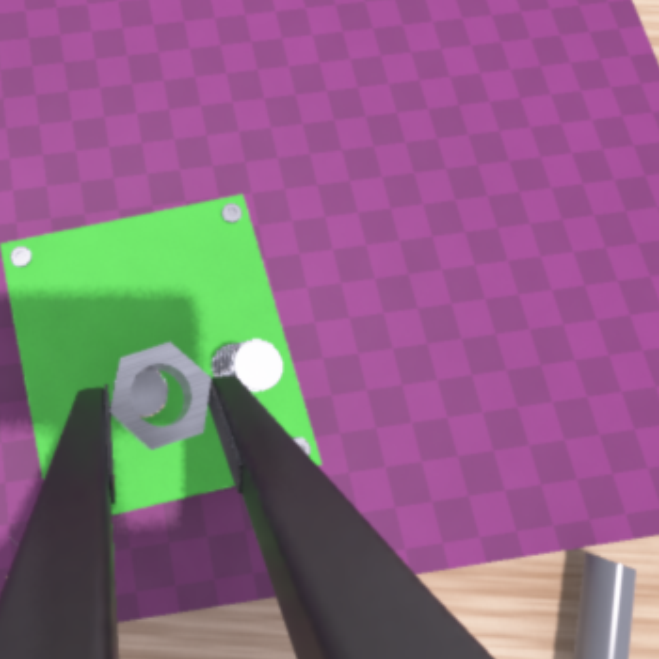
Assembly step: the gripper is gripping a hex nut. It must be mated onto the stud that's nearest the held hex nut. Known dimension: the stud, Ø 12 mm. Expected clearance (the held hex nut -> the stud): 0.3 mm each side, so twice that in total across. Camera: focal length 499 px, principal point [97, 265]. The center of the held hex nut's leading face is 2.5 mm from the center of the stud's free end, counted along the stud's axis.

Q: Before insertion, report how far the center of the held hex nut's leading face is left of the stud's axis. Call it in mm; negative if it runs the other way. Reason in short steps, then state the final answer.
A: Leading end at [155, 398], stud at [143, 391]
Gap along the axis ≈ 2.5 mm
Pushed straight on, it lands at [154, 397]
Its miss has a component of 10.8 px right
Scale that way ≈ 4.32 px/mm
Offset = 10.8 / 4.32 = 2.5 mm
Answer: -2.5
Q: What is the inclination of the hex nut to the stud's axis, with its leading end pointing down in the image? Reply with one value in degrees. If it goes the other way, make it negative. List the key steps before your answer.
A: Leading end at [155, 398]
10 mm back along its center line: [160, 394]
If it were straight, that would be at [162, 400]
The difference has a component of 5.9 px up in the image
At about 5.0 px/mm, that's 5.9 / 5.0 = 1.2 mm
Its rear end leans asin(1.2 / 10) = 7° that way, so its leading end points down in the image
Answer: 7
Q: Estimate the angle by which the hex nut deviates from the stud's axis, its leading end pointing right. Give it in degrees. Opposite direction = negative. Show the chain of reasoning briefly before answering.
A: Leading end at [155, 398]
10 mm back along its center line: [160, 394]
If it were straight, that would be at [162, 400]
The difference has a component of 0.9 px left
At about 4.83 px/mm, that's 0.9 / 4.83 = 0.2 mm
Its rear end leans asin(0.2 / 10) = 1° that way, so its leading end points right
Answer: 1
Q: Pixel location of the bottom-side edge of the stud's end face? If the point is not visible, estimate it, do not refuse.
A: [143, 417]
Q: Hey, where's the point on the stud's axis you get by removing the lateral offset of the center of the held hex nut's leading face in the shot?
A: [144, 391]
